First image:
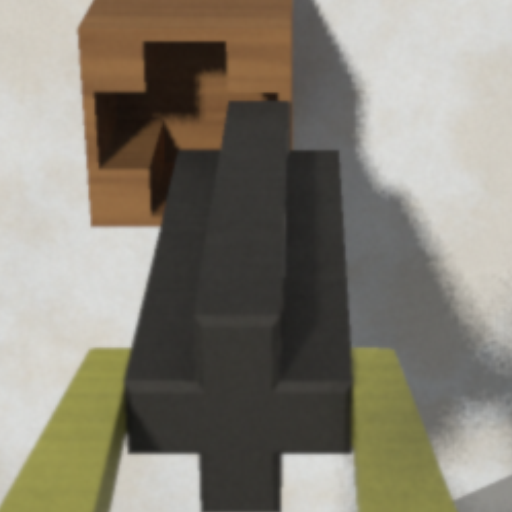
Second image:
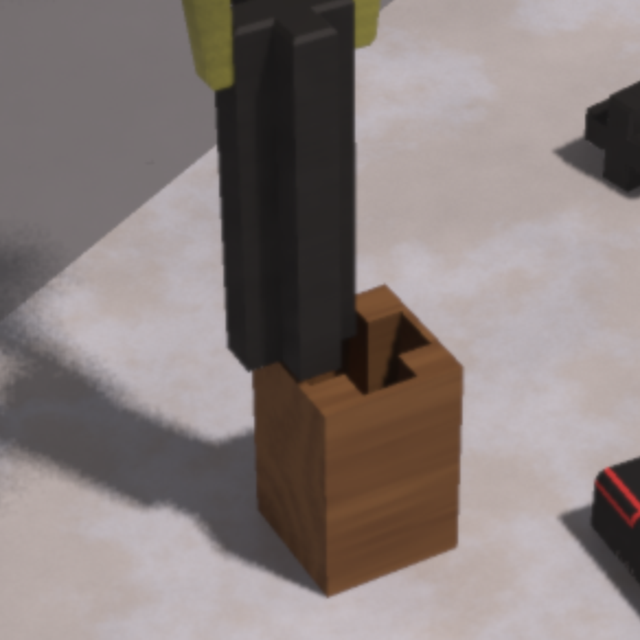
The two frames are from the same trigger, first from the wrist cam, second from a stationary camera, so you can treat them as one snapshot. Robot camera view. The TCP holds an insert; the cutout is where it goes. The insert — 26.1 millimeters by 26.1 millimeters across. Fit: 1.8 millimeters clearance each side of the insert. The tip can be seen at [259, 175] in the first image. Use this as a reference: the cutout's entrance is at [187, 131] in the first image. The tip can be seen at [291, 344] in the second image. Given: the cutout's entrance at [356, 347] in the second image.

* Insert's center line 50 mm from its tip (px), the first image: [248, 302]
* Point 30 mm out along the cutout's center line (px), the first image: [172, 196]
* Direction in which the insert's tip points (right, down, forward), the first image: [0.00, -0.45, 0.89]
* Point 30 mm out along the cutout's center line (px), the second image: [356, 233]
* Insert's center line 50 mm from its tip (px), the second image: [286, 147]
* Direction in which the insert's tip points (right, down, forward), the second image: [-0.02, 0.74, 0.68]
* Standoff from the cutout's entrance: 0.2 mm
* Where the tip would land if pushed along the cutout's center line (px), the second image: [291, 345]
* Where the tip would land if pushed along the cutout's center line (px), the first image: [259, 175]

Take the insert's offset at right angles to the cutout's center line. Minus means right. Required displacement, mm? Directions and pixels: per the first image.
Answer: 12.7 mm

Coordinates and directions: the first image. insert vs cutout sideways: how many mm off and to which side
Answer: 12.7 mm, right

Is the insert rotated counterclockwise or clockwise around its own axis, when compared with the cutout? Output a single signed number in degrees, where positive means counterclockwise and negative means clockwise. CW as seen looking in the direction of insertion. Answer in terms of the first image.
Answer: 0.0

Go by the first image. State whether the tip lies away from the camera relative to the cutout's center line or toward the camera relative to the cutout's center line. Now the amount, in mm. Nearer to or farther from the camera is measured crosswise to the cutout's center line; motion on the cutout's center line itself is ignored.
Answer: Away, 5.4 mm

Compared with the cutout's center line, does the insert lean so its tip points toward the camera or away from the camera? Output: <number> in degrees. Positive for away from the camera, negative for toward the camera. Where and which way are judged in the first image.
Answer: 0.0

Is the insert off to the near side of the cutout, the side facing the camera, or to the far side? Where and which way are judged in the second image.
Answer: far

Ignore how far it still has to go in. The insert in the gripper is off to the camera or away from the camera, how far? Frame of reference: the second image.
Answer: Away from the camera, 1.1 mm.

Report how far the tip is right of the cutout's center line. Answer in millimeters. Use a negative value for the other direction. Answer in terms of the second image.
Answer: -13.8
